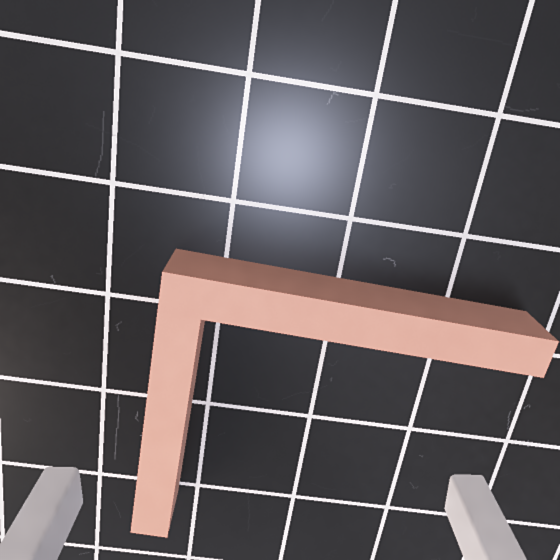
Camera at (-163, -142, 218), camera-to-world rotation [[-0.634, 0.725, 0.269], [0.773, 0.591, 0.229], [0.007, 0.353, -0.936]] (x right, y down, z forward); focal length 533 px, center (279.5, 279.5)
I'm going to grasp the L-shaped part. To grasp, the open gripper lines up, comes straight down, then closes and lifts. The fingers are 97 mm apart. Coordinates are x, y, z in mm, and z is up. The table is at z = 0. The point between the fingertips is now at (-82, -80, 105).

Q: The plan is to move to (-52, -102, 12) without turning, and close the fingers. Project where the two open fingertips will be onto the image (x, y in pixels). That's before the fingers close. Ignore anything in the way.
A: (74, 348) and (297, 353)

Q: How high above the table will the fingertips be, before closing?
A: 12 mm

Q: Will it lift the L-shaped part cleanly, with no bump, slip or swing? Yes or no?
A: Yes
